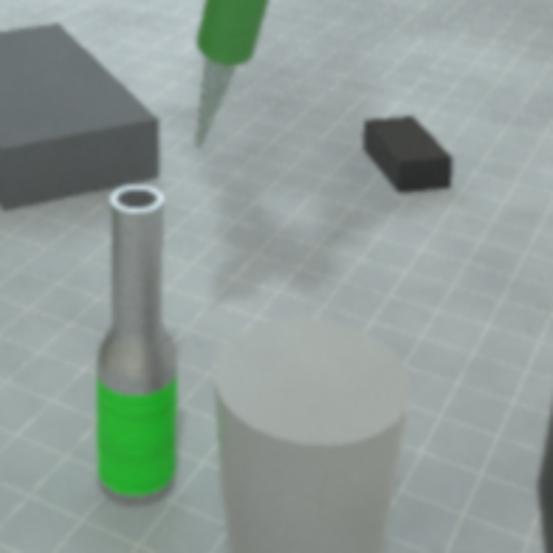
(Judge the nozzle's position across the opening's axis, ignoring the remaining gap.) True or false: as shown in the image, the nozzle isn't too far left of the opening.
True

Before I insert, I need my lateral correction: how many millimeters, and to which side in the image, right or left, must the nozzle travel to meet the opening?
17.4 mm, left

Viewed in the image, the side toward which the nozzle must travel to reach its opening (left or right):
Left

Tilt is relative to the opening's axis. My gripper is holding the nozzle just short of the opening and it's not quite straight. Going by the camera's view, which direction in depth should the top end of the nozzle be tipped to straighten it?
Away from the camera

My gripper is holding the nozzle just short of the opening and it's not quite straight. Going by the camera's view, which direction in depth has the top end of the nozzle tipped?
Toward the camera

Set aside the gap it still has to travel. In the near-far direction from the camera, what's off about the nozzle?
It's too far from the camera.

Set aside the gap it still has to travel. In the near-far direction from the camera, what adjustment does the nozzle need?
Move it nearer the camera.

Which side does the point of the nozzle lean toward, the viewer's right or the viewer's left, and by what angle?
The viewer's left, 10°

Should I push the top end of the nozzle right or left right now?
Left
